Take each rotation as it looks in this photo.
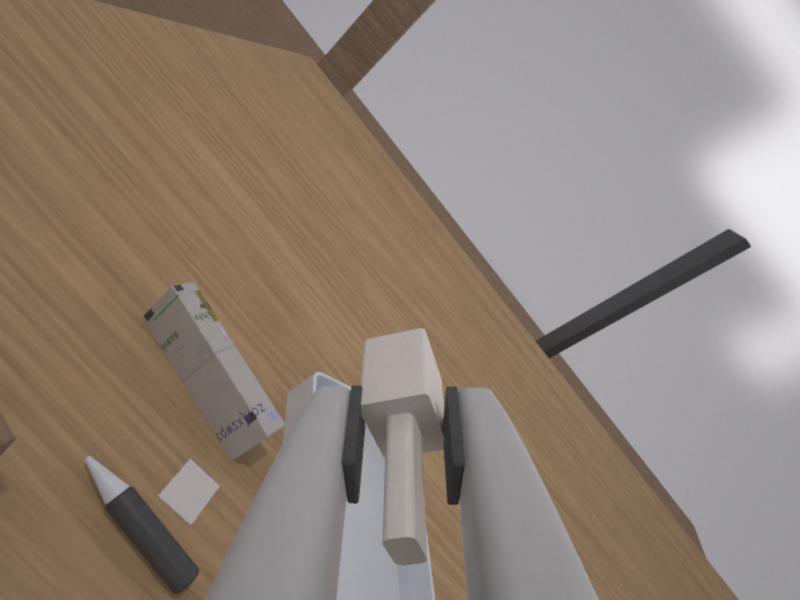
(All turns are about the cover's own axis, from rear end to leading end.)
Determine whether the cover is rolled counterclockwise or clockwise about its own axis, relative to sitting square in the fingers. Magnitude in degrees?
counterclockwise, 16 deg
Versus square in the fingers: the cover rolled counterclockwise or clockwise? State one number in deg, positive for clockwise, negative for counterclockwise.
-16
